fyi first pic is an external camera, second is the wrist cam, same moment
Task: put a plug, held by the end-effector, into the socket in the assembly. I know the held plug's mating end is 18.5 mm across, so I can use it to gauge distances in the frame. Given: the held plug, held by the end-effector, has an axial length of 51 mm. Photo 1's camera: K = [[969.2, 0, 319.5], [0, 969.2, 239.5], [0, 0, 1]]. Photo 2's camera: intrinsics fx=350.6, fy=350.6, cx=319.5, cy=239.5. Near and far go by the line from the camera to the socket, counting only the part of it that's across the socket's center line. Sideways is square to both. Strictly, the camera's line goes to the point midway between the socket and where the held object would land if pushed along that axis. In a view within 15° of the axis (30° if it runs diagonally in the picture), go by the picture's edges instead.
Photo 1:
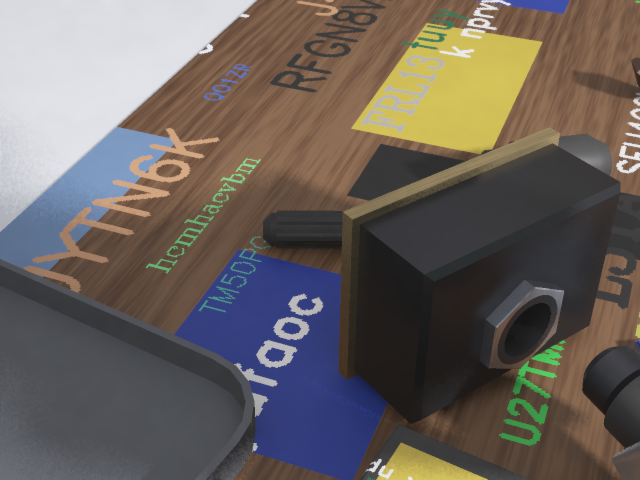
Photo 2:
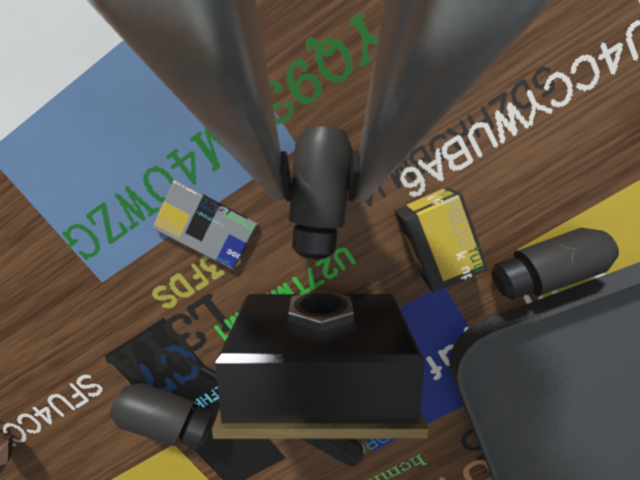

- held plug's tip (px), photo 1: (601, 364)
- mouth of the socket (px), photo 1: (527, 330)
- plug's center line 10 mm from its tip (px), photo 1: (627, 389)
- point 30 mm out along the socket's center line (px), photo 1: (606, 390)
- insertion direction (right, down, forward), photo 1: [-0.58, -0.49, 0.65]
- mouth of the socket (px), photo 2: (320, 304)
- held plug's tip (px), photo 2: (313, 255)
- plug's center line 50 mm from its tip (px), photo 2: (325, 132)
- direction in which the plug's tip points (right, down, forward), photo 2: [-0.10, 0.97, 0.21]
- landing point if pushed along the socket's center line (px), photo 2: (313, 307)
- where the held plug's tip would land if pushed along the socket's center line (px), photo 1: (537, 317)
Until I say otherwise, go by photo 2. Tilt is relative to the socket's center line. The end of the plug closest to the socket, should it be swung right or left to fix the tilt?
It should be swung right.
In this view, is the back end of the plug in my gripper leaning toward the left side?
No
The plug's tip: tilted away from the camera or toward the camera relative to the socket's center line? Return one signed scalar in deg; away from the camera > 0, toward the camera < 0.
-4
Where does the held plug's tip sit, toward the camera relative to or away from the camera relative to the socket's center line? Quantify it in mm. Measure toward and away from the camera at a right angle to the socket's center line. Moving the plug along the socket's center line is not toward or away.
toward, 3 mm
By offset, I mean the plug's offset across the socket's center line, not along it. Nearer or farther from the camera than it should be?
nearer
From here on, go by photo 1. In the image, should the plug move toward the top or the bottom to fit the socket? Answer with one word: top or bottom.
bottom
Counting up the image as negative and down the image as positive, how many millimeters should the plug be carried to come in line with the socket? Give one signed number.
+5 mm
